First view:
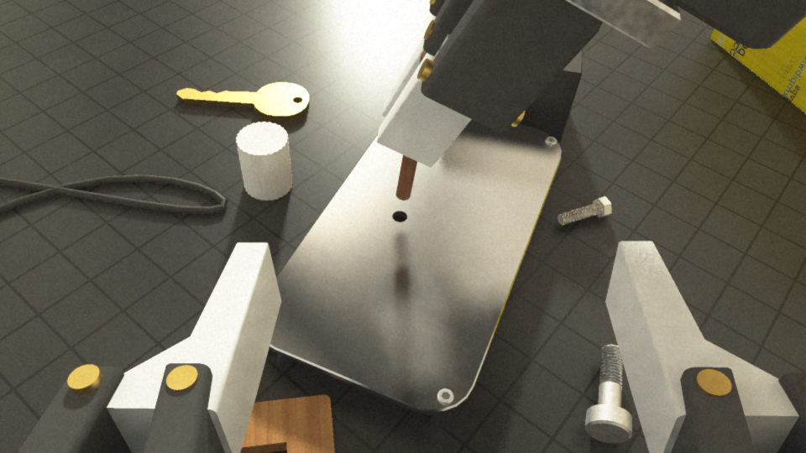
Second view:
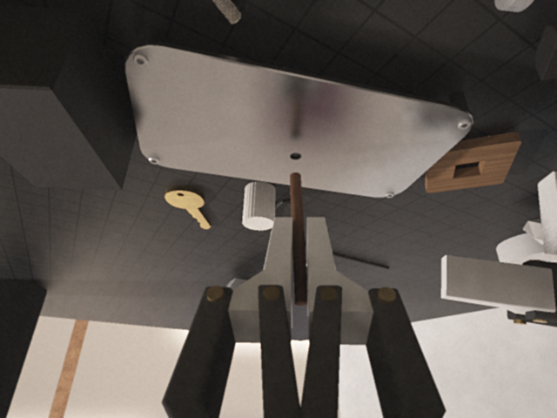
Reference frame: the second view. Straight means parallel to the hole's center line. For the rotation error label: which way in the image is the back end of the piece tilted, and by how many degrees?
Right, 2°
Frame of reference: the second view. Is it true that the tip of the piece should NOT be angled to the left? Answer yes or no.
yes
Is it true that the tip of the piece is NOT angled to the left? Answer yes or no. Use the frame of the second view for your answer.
no
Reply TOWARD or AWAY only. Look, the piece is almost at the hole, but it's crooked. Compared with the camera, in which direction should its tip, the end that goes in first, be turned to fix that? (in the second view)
TOWARD
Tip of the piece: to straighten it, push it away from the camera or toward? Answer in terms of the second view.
Toward
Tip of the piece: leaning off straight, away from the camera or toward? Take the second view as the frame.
Away
